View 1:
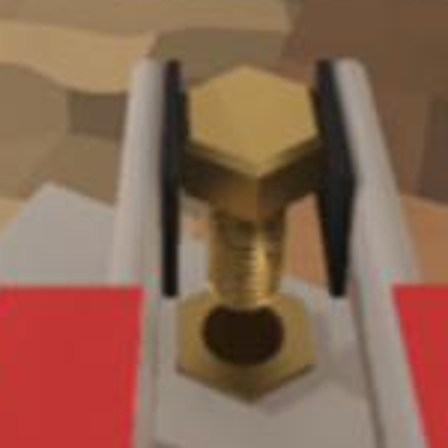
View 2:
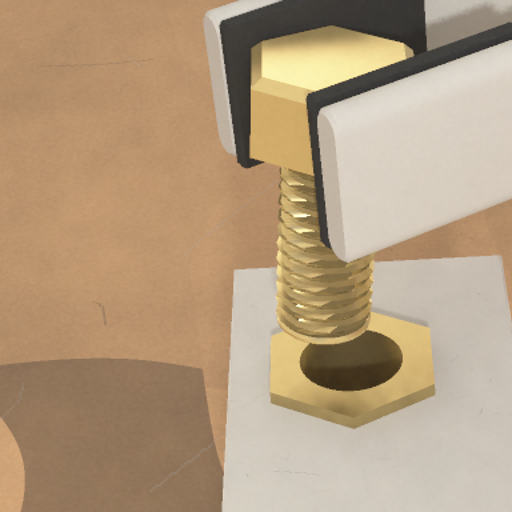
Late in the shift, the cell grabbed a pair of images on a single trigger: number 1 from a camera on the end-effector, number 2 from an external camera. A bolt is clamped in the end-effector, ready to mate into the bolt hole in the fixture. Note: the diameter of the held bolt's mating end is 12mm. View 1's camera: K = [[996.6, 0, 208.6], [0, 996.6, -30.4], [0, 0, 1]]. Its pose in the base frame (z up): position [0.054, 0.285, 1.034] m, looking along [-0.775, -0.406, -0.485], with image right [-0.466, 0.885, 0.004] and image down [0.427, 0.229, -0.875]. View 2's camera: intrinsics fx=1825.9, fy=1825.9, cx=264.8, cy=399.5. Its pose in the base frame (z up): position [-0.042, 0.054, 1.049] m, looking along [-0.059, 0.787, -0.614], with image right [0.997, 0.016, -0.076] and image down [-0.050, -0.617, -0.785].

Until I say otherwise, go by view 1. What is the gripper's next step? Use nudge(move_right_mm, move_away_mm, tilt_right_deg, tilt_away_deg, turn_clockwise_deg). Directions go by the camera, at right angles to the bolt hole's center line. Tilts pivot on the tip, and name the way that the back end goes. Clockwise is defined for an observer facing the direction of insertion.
nudge(0.0, -3.5, 0, 6, 0)

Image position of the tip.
x=244, y=279

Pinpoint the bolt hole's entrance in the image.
x=243, y=331

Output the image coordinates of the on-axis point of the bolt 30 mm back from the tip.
x=249, y=139

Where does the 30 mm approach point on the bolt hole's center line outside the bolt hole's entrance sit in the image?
x=247, y=181

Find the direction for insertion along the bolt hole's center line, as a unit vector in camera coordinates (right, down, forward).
[0.00, 0.87, 0.48]

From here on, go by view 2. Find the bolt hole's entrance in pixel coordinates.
x=351, y=359

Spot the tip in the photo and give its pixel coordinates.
x=323, y=320

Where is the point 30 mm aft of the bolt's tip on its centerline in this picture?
x=332, y=100

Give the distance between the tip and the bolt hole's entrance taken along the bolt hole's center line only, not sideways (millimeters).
7 mm

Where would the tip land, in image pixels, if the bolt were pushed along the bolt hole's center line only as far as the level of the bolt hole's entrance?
x=326, y=367

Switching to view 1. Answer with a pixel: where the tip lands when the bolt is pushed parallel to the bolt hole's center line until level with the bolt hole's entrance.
x=243, y=313
